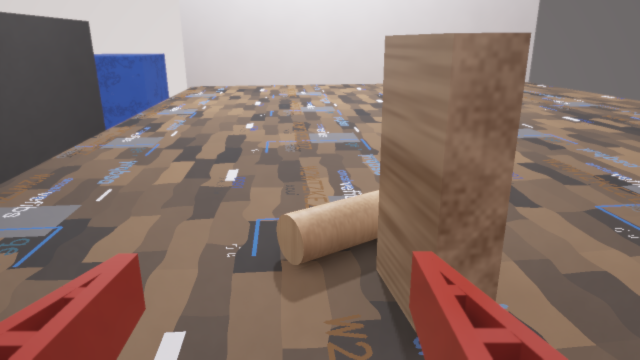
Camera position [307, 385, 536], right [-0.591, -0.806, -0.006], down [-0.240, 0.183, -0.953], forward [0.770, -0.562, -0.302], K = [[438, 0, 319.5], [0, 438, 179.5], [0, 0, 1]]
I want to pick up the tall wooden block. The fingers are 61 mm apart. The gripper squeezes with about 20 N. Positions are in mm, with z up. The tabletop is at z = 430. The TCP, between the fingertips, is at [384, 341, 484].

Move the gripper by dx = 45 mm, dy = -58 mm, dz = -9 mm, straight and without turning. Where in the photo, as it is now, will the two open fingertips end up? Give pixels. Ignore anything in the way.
[268, 205] and [426, 204]

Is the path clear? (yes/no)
no

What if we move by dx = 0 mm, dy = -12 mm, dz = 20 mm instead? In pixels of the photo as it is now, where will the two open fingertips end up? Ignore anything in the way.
[183, 188] and [450, 186]

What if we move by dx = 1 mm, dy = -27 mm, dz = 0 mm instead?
[249, 249] and [480, 247]

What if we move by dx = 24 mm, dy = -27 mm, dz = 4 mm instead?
[211, 207] and [414, 206]

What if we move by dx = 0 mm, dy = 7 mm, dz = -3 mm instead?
[109, 305] and [386, 303]

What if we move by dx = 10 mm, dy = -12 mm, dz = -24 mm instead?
[188, 330] and [409, 328]

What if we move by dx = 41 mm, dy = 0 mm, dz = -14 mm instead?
[110, 264] and [308, 263]

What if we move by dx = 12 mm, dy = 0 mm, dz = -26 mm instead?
[141, 348] and [370, 346]
